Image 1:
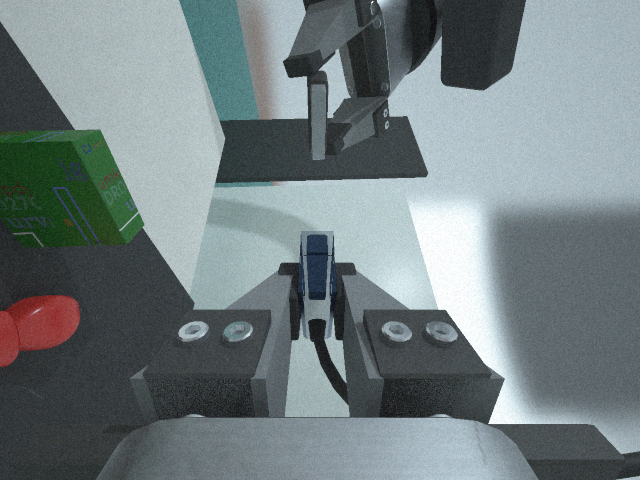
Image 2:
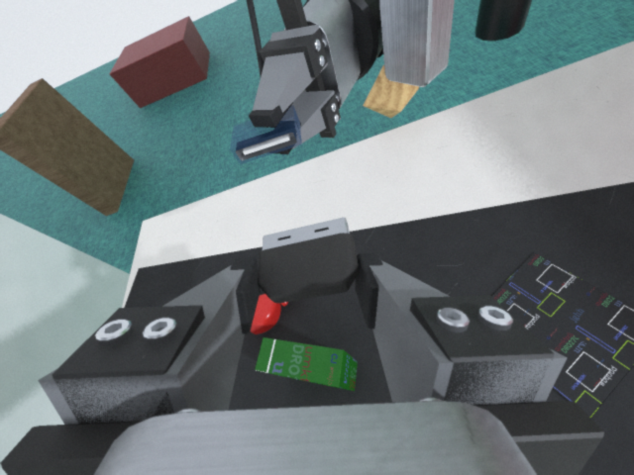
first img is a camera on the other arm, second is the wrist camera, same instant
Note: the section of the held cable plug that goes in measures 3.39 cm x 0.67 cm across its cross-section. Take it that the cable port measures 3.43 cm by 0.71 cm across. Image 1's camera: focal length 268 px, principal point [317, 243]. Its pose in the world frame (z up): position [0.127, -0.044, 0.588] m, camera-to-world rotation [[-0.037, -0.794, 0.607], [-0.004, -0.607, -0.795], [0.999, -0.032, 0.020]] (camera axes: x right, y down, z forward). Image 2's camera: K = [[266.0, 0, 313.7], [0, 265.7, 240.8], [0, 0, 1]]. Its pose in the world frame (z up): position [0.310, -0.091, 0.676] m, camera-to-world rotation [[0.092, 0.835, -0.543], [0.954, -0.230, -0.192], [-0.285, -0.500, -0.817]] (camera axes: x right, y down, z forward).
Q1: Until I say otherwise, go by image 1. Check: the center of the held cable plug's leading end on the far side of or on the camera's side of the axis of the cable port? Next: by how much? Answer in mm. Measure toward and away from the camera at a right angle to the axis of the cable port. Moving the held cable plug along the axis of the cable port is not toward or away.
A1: 19 mm to the camera's side
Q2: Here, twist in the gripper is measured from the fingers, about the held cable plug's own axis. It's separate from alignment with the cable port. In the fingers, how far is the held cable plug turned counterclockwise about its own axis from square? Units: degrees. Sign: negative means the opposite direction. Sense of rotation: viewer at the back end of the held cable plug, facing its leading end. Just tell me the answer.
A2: 17
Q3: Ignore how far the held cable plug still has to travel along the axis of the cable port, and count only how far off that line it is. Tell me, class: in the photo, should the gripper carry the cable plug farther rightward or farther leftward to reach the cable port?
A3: It should carry it farther leftward.
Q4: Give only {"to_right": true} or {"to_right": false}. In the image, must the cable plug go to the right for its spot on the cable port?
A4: {"to_right": false}
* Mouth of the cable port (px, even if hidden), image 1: [317, 262]
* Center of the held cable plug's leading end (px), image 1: [318, 129]
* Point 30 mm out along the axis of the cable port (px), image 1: [317, 207]
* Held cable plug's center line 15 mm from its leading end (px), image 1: [317, 114]
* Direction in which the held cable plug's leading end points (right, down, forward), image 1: [0.03, 0.78, -0.63]
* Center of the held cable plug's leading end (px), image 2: [305, 230]
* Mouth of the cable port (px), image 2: [265, 147]
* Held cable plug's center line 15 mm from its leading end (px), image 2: [306, 264]
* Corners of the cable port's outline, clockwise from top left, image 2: [234, 151], [292, 131], [297, 142], [241, 161]
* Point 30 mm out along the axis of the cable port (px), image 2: [264, 185]
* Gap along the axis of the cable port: 64 mm
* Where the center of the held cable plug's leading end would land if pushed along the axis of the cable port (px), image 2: [297, 135]
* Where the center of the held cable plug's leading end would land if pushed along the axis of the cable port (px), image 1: [318, 231]
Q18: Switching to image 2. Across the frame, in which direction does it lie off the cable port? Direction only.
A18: right
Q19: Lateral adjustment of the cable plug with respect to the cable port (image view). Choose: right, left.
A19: Left
